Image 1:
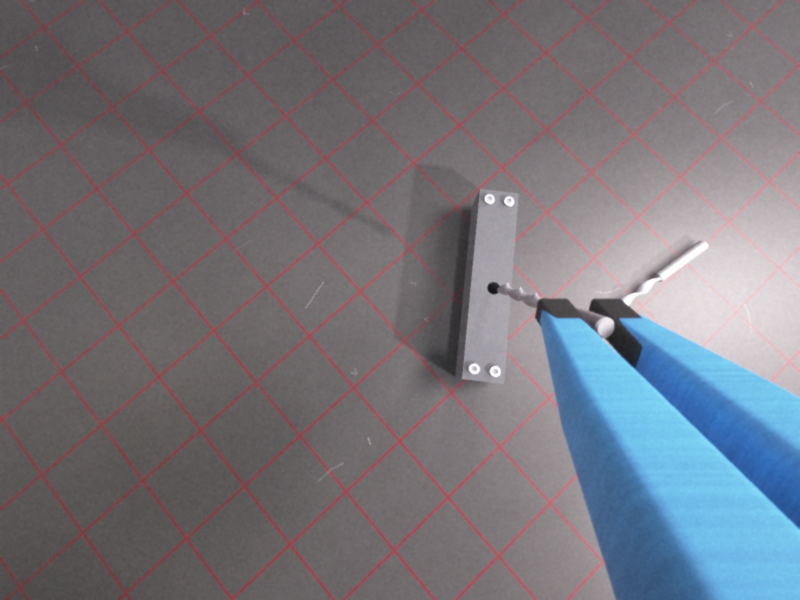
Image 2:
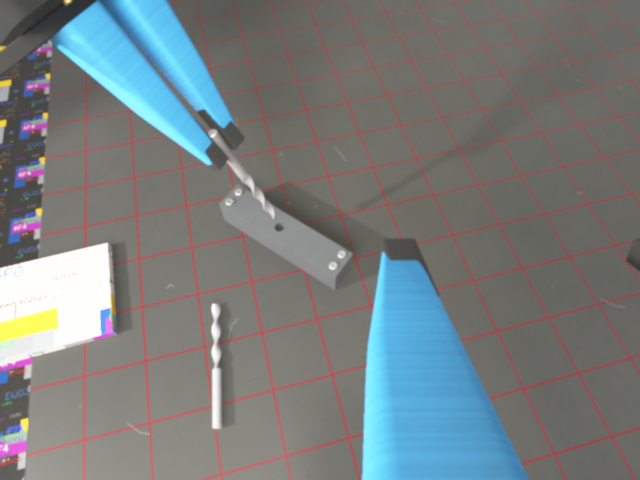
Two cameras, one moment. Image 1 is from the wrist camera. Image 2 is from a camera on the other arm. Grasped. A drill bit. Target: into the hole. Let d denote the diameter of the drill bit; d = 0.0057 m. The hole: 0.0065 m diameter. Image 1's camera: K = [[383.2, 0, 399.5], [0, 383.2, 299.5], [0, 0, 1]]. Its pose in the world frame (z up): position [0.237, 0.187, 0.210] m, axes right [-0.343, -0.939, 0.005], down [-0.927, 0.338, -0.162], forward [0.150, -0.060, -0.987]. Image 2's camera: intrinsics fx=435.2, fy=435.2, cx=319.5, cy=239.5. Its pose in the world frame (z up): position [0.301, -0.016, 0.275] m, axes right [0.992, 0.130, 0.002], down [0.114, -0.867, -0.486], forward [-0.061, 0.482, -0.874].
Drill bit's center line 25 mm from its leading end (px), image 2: x=256, y=192
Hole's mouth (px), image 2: x=279, y=227
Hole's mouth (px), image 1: x=493, y=288
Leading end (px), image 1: x=502, y=287
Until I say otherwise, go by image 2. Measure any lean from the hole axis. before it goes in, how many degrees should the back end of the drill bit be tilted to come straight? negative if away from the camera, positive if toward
+8°
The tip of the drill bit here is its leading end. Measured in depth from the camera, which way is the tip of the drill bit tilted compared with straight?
Toward the camera
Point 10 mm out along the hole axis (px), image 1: x=498, y=284
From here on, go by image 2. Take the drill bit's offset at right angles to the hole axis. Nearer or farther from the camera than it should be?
farther
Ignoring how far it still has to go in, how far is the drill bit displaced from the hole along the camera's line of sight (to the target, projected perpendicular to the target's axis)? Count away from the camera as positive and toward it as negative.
+1.1 mm
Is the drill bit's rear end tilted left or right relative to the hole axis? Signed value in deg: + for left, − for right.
19
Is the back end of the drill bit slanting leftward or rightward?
It slants leftward.
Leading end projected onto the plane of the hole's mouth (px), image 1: x=495, y=293
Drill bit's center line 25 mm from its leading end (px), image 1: x=525, y=296
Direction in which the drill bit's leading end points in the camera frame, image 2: [0.34, 0.51, 0.79]
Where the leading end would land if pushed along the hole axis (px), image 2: x=275, y=226
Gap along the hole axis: 13.9 mm
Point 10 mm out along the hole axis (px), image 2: x=278, y=219
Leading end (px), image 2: x=273, y=215
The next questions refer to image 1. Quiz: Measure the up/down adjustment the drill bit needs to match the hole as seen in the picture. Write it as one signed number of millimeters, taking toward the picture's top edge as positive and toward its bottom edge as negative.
+2.5 mm
